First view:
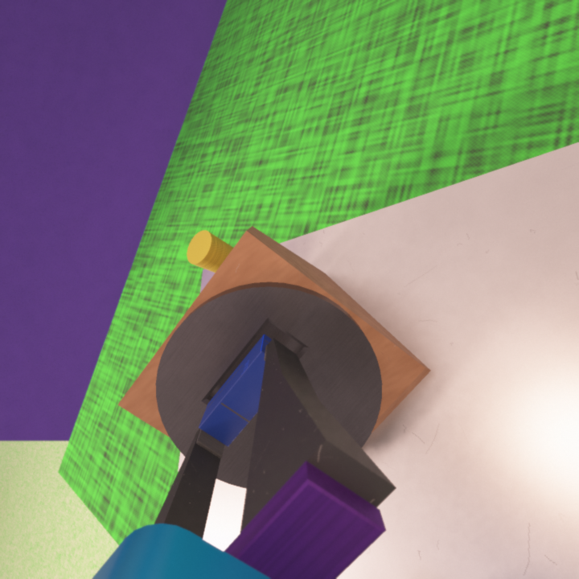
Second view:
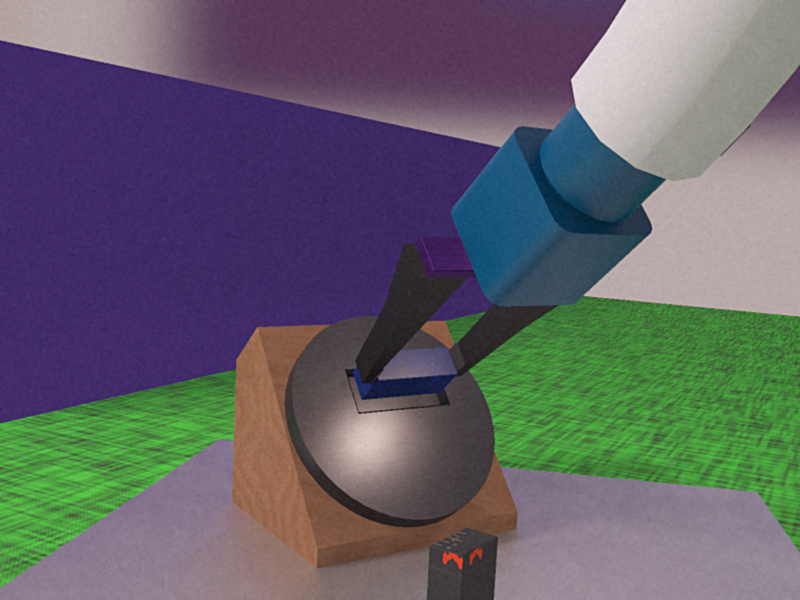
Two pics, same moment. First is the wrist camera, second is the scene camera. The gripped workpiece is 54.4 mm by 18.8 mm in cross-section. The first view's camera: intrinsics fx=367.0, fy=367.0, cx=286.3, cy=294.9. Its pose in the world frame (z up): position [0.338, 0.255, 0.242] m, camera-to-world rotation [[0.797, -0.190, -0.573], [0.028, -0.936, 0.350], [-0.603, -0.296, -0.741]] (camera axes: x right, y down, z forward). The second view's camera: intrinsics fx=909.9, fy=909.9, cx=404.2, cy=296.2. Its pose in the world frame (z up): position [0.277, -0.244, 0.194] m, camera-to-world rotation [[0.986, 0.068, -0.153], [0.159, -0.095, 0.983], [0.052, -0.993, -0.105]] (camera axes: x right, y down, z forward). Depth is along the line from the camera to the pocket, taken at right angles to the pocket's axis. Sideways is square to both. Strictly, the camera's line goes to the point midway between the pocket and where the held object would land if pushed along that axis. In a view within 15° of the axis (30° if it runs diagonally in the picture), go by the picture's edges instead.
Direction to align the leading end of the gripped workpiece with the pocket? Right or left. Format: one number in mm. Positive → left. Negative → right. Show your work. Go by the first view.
Leading end at (248, 378), pocket at (254, 374)
Gap along the axis ≈ 3.0 mm
Pushed straight in, it lands at (249, 376)
Its miss has a component of 4.6 px left
Scale that way ≈ 1.74 px/mm
Offset = 4.6 / 1.74 = 2.6 mm
So: -2.6

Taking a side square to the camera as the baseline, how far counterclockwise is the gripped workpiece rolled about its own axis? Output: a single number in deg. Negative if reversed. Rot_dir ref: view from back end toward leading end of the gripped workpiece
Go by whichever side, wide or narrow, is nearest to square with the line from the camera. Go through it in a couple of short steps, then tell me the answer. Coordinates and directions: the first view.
Across its leading end, its midline runs from (235, 369) to (262, 387)
Square to the camera, that would run from (232, 375) to (264, 381)
So it's rolled about 25° clockwise
So: -25

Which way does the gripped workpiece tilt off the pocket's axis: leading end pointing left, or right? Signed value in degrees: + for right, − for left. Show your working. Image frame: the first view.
Leading end at (248, 378)
20 mm back along its center line: (244, 397)
If it were straight, that would be at (245, 396)
The difference has a component of 0.4 px left
At about 1.94 px/mm, that's 0.4 / 1.94 = 0.2 mm
Its back end leans asin(0.2 / 20) = 1° that way, so its leading end points right
So: +1
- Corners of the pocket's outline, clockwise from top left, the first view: (268, 322), (304, 348), (240, 423), (205, 400)
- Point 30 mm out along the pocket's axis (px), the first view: (249, 402)
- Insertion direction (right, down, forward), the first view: [-0.01, -0.25, 0.97]
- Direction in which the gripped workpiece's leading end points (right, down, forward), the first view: [0.00, -0.25, 0.97]
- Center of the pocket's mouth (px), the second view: (398, 387)
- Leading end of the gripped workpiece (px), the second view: (396, 382)
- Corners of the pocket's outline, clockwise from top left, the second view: (348, 372), (433, 366), (446, 402), (360, 410)
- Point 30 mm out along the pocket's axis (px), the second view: (421, 363)
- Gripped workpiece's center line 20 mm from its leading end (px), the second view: (411, 366)
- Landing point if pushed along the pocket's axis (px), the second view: (394, 385)

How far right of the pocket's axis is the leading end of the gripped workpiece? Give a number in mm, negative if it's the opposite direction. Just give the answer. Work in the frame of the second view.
-2.8

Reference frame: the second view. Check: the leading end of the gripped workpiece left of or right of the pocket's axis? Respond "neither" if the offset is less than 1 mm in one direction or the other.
Left
